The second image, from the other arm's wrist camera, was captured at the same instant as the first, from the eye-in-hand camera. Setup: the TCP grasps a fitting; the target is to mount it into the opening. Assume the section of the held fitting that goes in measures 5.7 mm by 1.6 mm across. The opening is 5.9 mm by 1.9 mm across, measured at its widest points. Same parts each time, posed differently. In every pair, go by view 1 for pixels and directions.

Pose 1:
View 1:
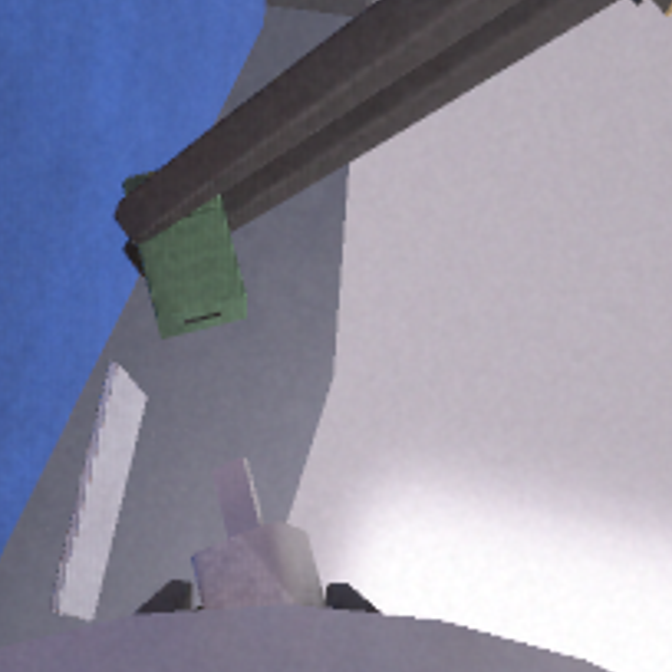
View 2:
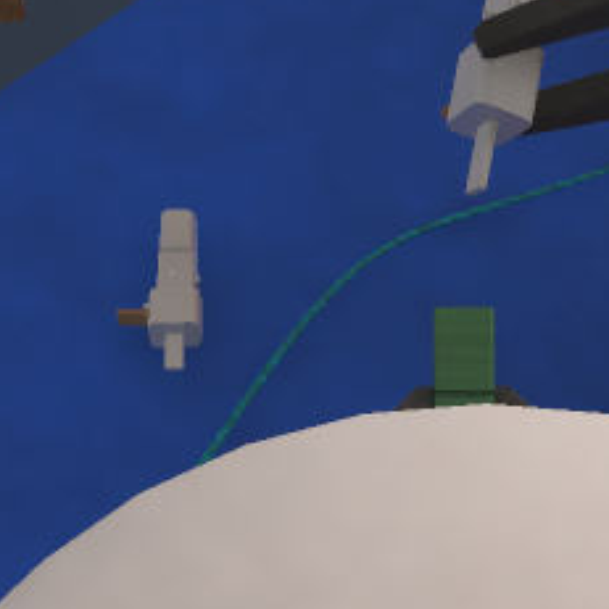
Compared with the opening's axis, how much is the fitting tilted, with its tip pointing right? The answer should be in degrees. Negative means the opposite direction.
0
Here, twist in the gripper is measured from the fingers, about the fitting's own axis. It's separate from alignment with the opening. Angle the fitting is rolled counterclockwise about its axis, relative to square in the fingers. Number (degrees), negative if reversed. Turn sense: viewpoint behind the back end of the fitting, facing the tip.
28
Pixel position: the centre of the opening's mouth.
(202, 318)
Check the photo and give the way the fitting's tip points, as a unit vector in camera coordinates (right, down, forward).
[-0.23, -0.92, 0.31]
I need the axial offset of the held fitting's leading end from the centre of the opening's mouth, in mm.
24.6 mm

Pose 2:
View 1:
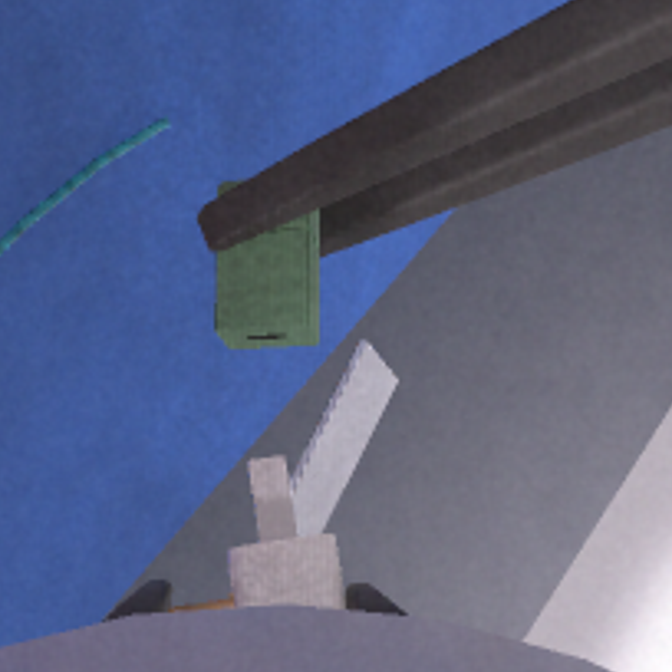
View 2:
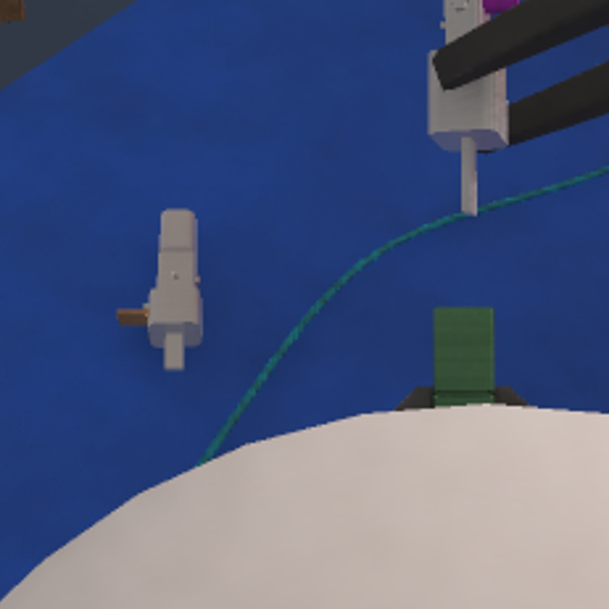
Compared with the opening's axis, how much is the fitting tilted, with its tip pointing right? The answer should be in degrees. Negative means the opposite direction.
-10
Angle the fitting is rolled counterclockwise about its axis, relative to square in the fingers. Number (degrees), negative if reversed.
0
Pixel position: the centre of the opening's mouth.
(267, 337)
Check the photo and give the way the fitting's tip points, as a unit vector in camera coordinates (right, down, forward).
[-0.15, -0.98, 0.16]
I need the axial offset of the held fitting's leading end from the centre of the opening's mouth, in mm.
19.5 mm

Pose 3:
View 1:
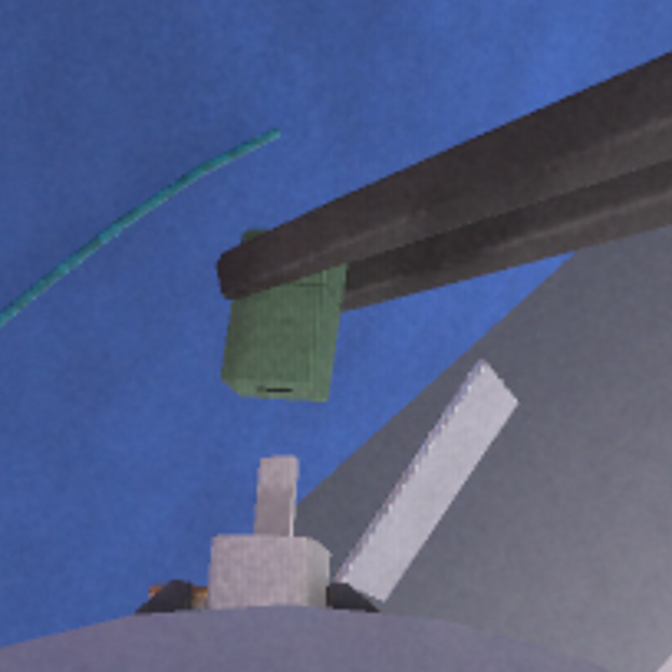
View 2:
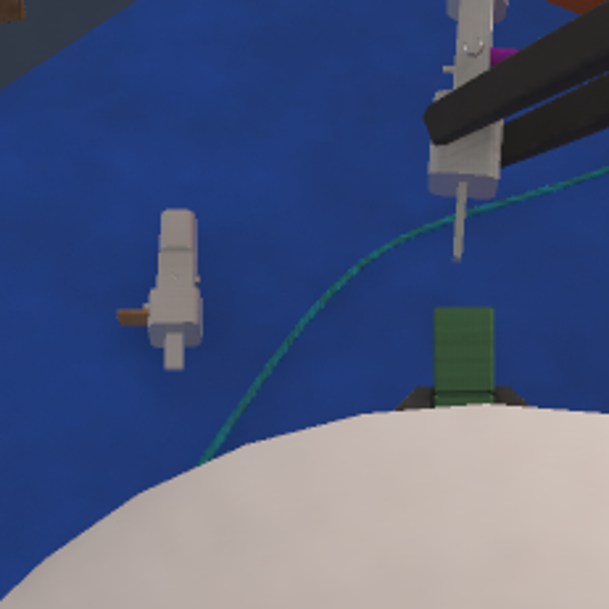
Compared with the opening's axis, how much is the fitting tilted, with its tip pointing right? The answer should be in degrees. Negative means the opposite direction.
-3
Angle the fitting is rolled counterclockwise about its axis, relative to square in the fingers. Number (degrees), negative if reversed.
20
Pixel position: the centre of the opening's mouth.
(274, 390)
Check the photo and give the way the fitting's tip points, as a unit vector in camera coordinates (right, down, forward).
[0.09, -0.98, 0.20]
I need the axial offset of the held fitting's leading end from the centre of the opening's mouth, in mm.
10.3 mm

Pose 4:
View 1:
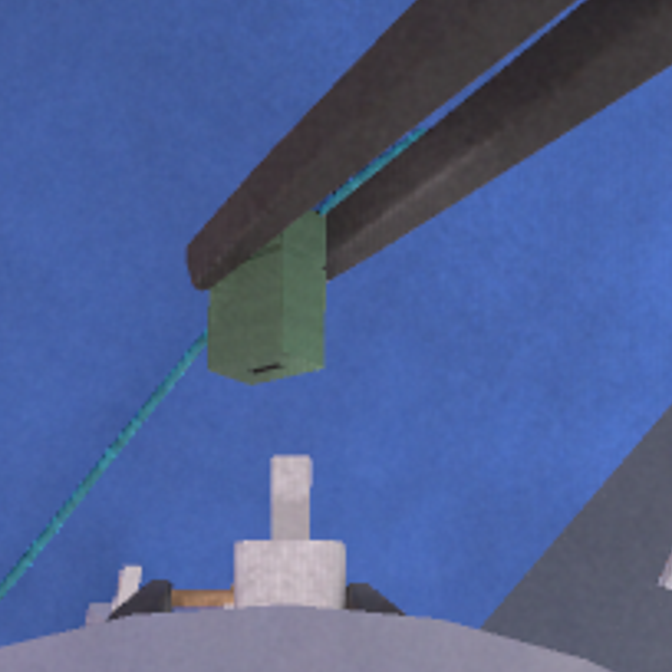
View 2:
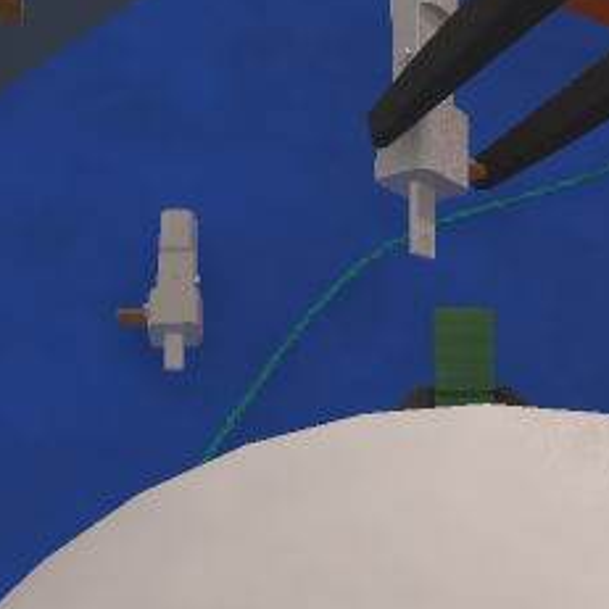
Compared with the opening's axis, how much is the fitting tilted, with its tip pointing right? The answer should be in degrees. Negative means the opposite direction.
0
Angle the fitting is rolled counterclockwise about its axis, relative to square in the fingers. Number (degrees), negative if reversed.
7
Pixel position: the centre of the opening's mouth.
(265, 368)
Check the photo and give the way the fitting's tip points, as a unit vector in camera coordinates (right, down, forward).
[0.02, -0.99, 0.14]
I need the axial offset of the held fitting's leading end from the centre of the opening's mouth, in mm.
11.7 mm
